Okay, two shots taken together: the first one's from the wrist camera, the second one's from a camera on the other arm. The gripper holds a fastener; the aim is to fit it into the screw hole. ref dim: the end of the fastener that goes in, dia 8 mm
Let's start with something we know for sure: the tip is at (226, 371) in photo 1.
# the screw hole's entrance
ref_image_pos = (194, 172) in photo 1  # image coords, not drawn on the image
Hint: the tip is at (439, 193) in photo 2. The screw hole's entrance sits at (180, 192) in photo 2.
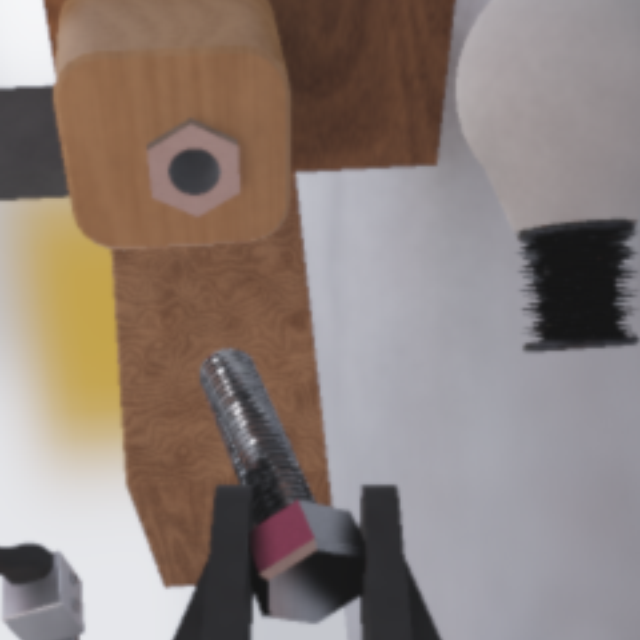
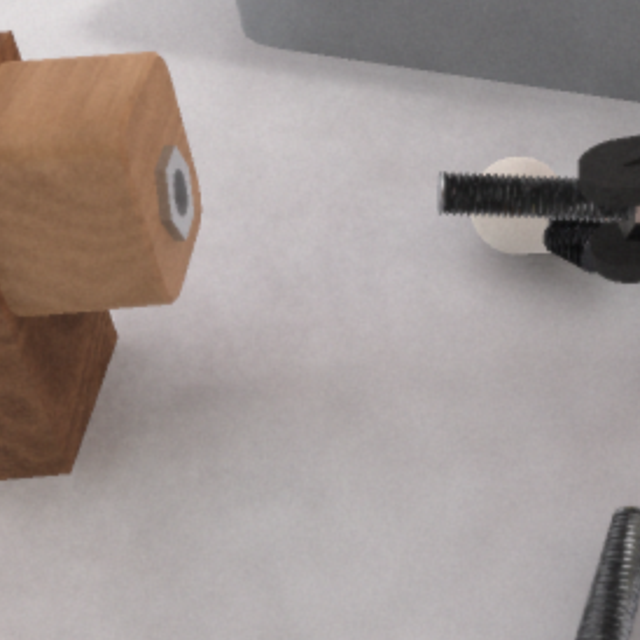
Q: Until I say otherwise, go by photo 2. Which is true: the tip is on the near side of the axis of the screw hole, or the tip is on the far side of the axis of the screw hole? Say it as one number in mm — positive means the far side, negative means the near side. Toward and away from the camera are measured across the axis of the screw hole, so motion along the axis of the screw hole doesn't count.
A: -2
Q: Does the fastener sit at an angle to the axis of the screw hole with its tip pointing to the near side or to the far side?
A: near side
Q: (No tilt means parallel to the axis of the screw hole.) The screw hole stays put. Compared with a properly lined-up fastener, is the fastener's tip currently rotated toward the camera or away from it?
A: The tip is rotated 8° toward the camera.
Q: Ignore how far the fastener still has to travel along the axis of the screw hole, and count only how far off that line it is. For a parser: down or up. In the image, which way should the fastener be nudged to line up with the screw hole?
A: up
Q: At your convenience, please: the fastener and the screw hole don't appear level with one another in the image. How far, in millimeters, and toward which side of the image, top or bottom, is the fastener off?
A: Toward the bottom, 4 mm
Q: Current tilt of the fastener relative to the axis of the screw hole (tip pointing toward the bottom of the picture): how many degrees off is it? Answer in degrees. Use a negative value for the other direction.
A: -7
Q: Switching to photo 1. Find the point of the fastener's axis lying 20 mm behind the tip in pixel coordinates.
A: (265, 465)
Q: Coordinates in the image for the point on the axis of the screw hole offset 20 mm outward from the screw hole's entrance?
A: (201, 242)
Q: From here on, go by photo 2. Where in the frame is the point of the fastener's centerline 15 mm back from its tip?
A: (523, 196)
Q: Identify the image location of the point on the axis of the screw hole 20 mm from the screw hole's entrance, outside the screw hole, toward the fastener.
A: (295, 183)
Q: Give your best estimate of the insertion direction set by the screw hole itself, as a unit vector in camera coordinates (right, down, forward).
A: [-1.00, 0.08, -0.05]
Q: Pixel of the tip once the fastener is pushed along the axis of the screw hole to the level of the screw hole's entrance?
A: (179, 214)
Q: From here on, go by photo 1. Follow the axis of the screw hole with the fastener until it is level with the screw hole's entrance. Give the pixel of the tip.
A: (207, 192)
